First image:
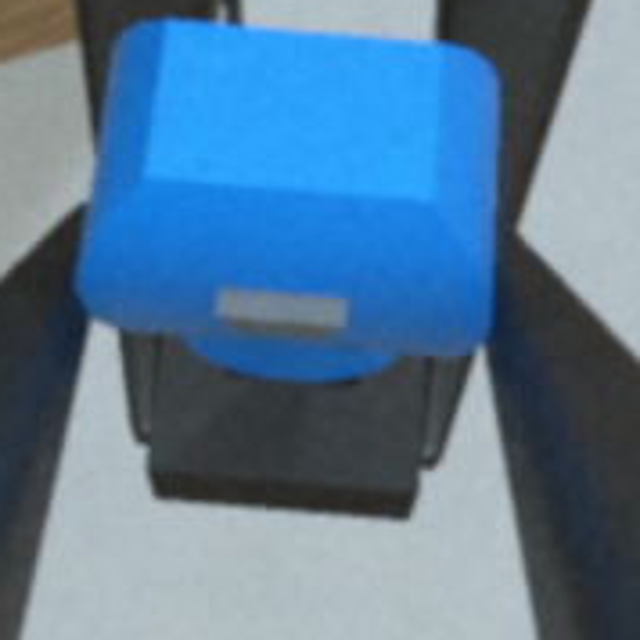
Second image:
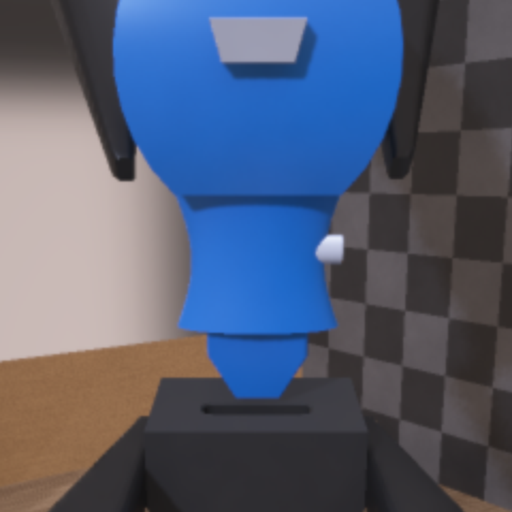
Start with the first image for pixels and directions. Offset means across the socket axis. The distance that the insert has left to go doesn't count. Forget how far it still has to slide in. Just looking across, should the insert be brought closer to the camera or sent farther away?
farther away
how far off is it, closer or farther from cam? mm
closer, 1.7 mm
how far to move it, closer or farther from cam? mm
farther, 1.7 mm
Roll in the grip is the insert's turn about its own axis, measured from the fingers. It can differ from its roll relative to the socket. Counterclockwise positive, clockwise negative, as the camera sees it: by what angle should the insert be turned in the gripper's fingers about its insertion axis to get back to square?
4°
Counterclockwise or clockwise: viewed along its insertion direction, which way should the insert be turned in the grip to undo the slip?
It should be turned counterclockwise in the grip.
